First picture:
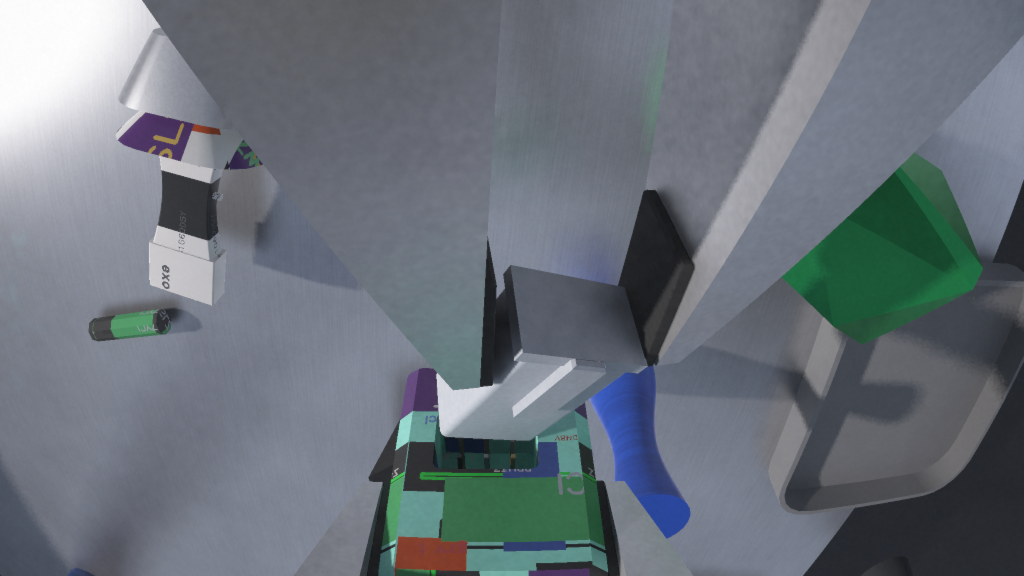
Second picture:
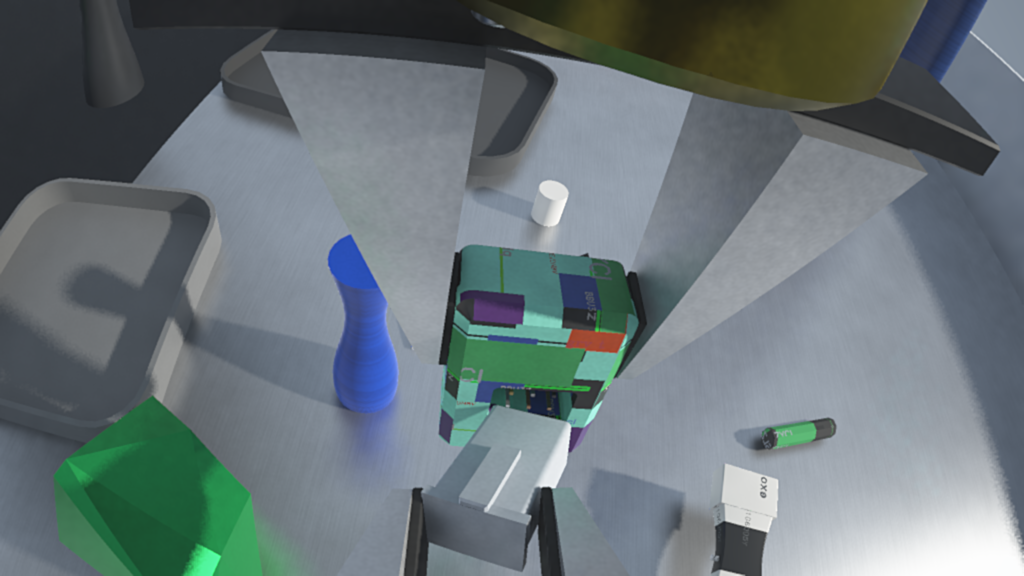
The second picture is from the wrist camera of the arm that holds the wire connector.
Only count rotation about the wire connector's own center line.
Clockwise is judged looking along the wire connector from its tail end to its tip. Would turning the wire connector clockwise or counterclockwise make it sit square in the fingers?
counterclockwise
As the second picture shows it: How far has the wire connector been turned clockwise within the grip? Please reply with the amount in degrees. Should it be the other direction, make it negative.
2.2
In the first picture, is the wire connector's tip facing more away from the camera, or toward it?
away
